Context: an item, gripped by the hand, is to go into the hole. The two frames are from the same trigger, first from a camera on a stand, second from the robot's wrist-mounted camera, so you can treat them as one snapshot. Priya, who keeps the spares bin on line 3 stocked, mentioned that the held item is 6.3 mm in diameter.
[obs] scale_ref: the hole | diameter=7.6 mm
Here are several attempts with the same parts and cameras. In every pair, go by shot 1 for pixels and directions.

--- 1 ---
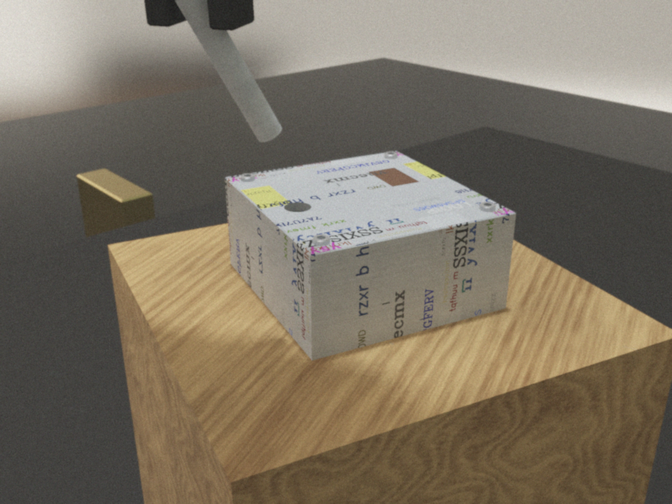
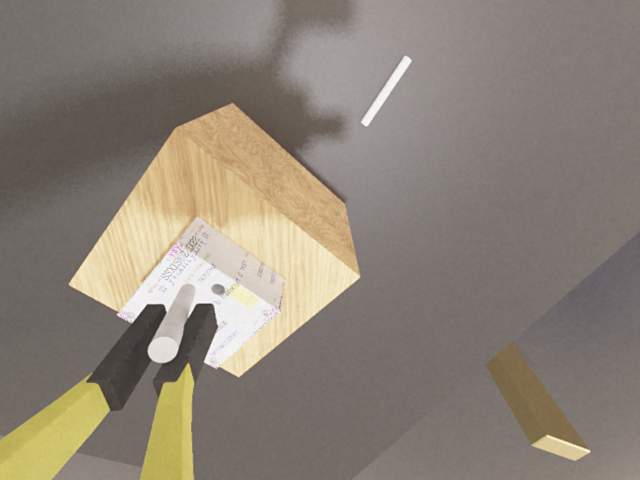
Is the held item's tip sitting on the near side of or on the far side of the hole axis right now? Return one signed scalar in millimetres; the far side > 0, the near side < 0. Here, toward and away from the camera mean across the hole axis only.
-19.0
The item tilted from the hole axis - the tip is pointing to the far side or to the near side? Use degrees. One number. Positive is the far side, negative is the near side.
14
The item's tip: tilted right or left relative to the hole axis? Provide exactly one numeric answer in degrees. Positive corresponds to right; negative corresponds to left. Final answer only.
25
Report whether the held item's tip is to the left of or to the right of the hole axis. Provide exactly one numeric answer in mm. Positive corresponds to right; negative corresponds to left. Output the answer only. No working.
-6.5
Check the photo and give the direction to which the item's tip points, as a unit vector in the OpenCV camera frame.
[0.41, 0.69, 0.59]
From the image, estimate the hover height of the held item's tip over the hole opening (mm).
26.4 mm

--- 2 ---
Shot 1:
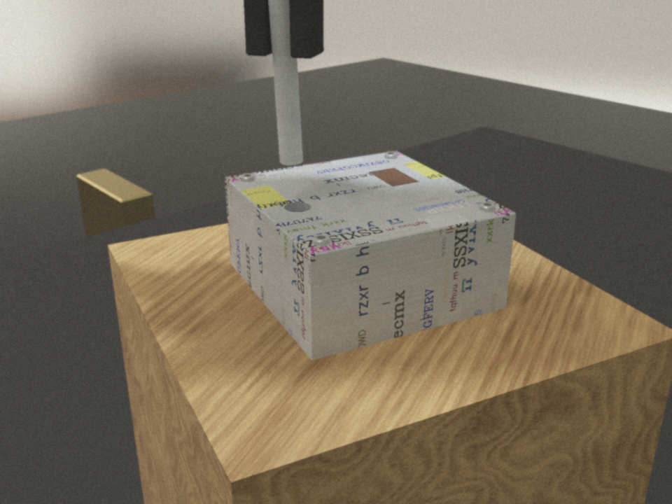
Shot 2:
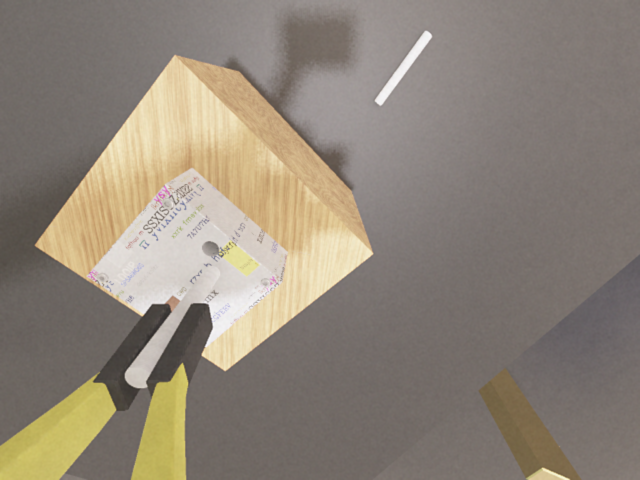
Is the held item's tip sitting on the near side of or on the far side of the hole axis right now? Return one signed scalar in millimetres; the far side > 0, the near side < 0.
5.9
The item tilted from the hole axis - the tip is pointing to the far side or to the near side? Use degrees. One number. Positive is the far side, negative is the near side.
5
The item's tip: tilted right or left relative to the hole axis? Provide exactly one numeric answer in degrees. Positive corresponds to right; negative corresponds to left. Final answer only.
2
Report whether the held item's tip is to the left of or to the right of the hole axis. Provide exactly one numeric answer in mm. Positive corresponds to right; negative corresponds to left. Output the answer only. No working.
-1.4
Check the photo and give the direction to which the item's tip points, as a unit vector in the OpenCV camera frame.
[0.03, 0.87, 0.49]
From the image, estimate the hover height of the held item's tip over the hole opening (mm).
11.5 mm
